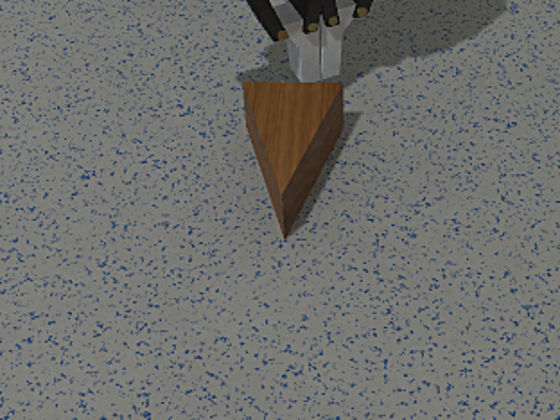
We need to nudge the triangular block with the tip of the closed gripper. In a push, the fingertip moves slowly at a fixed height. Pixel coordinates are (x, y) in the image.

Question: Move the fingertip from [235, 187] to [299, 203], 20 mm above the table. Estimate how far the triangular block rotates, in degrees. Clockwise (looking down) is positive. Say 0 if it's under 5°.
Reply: -20
